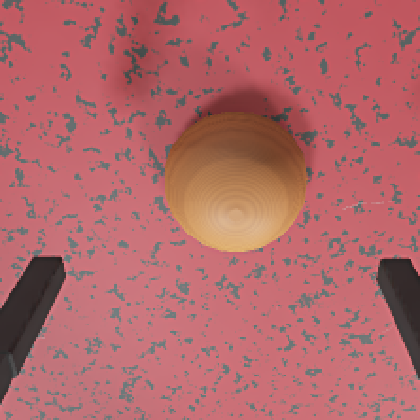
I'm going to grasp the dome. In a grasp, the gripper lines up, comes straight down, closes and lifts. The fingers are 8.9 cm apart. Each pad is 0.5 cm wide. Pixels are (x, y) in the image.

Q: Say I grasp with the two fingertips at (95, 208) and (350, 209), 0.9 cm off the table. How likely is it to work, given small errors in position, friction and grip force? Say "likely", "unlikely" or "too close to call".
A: too close to call
